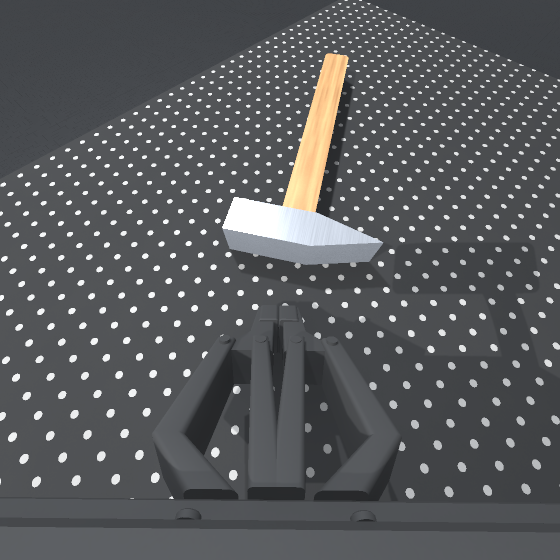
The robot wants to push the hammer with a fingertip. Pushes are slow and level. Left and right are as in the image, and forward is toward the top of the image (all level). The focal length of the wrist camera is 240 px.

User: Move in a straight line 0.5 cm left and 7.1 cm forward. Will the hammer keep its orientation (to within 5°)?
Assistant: No

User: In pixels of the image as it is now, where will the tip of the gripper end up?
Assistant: (270, 218)

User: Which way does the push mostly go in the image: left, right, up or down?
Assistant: up

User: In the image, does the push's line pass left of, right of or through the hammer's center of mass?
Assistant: Left of it
